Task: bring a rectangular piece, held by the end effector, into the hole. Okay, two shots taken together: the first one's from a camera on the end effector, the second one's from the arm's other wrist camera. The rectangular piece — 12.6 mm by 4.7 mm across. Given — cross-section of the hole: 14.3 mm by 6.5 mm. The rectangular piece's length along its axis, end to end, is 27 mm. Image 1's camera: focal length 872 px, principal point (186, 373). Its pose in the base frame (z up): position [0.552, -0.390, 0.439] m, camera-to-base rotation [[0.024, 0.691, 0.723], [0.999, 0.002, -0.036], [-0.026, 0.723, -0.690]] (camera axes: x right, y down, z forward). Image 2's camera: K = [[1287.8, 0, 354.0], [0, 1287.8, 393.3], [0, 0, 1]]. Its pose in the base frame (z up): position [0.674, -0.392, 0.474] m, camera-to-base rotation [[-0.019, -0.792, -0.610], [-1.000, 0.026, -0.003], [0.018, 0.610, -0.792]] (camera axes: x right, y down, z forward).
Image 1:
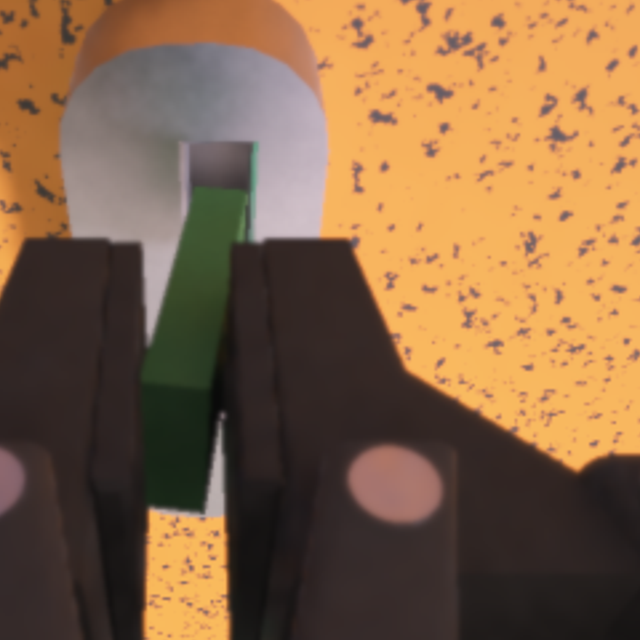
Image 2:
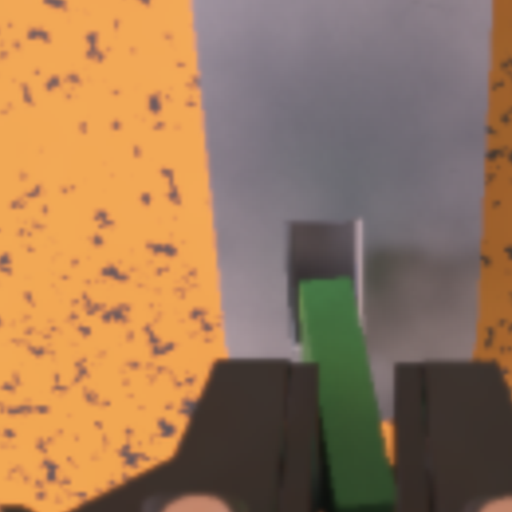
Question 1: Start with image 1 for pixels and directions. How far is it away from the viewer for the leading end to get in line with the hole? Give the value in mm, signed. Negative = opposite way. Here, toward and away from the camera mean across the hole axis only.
0.4

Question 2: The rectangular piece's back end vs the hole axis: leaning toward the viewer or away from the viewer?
Toward

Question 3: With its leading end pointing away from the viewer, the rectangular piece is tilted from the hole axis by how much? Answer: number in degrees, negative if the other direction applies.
6

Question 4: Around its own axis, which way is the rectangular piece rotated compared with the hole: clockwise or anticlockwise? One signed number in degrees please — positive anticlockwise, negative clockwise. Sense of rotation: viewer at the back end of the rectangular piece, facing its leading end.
-1

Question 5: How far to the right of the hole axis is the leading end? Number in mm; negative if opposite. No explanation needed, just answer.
0.0

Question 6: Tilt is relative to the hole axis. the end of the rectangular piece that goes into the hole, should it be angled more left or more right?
left

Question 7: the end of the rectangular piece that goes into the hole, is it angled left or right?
right
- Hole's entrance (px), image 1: (218, 208)
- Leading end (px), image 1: (218, 248)
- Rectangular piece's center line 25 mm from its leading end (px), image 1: (179, 428)
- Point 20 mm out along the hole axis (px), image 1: (218, 348)
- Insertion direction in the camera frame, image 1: [0.03, -0.72, 0.69]
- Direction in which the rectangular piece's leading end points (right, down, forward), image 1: [0.14, -0.64, 0.76]
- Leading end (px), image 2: (325, 331)
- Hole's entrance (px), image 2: (325, 287)
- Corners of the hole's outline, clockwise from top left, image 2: (288, 225), (356, 223), (359, 345), (295, 347)
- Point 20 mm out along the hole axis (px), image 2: (325, 413)
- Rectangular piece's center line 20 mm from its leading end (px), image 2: (353, 487)
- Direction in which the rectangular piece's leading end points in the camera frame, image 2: [-0.13, -0.69, 0.71]
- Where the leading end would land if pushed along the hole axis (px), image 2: (325, 291)
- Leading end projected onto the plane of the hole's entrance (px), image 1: (218, 205)

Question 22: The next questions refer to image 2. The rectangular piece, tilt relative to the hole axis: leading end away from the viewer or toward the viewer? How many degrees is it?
Toward, 6°
